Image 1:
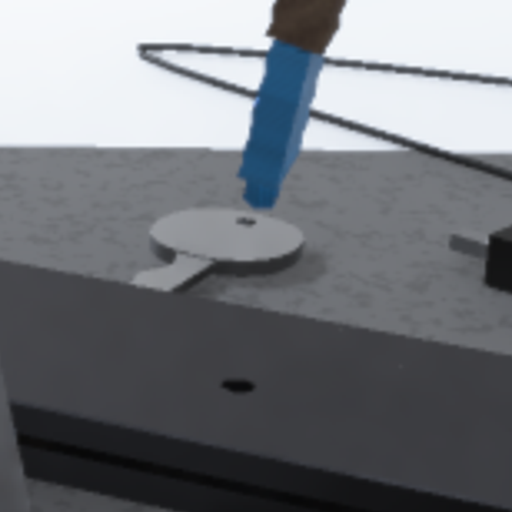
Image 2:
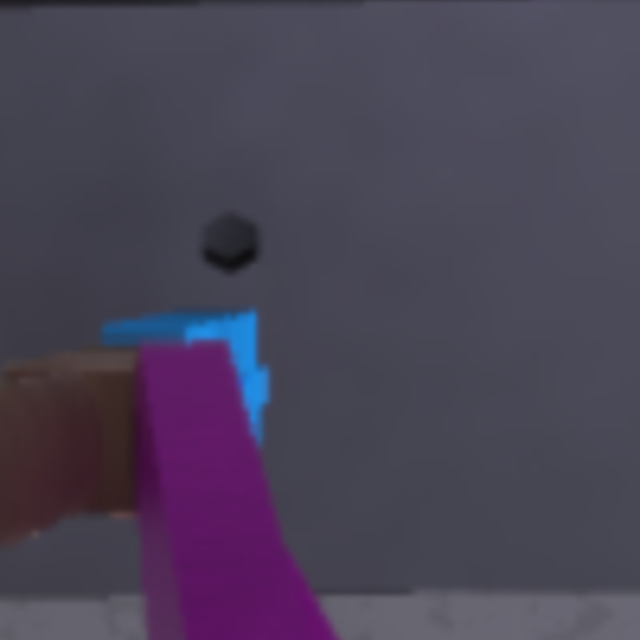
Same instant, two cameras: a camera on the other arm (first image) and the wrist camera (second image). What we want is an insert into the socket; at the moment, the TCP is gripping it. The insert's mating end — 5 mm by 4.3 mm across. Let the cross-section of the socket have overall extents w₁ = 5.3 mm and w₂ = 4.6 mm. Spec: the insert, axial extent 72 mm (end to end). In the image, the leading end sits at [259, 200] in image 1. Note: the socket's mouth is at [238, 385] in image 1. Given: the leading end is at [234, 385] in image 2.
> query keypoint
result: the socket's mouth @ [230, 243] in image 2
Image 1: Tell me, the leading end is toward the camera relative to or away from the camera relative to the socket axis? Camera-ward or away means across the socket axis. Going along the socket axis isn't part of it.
away
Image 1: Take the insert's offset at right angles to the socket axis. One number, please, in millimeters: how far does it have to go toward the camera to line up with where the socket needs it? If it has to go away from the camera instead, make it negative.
+2.7 mm
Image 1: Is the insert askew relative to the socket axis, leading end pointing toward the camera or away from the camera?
away
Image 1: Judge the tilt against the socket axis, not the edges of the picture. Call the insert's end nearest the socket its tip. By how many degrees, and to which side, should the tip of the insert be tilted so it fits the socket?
8° to the right
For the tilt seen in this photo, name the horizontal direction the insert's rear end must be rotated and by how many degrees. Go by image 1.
Left, 8°
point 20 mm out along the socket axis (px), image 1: [248, 250]
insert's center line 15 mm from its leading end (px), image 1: [282, 110]
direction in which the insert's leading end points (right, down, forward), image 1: [-0.15, 0.80, 0.58]
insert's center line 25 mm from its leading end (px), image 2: [153, 413]
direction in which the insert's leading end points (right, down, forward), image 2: [0.26, -0.09, 0.96]
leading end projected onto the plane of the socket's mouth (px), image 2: [227, 278]
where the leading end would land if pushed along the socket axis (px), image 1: [246, 378]
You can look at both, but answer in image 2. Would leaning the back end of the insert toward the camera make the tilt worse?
Yes
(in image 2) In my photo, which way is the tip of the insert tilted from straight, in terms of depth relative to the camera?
Away from the camera
